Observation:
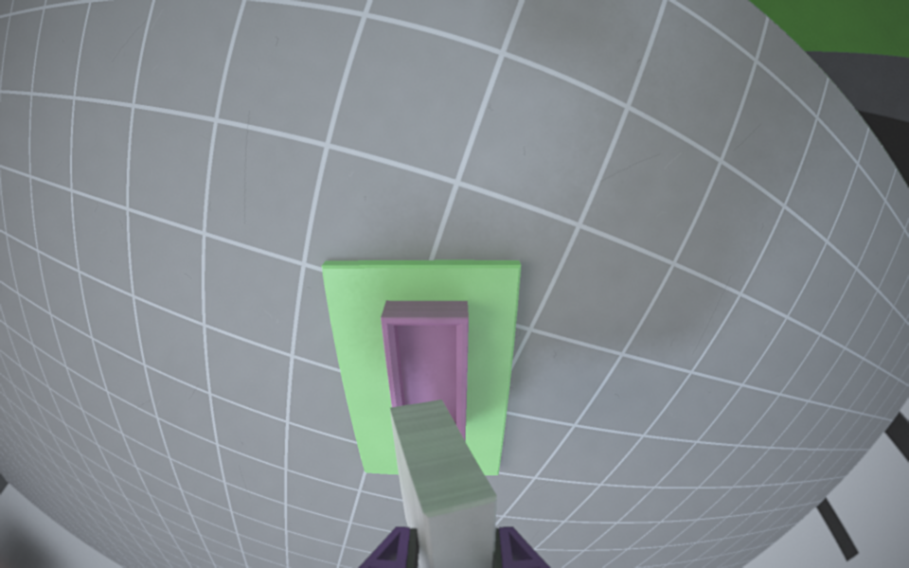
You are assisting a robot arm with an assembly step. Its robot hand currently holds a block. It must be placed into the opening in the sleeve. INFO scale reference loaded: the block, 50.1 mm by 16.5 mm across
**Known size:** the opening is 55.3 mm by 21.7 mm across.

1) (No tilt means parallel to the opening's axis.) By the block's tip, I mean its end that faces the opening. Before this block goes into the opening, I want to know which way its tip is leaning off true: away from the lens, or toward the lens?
Away from the lens
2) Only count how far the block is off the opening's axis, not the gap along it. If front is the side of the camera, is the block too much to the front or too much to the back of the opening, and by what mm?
Too much to the back, 9.5 mm.
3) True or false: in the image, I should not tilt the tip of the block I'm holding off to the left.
True
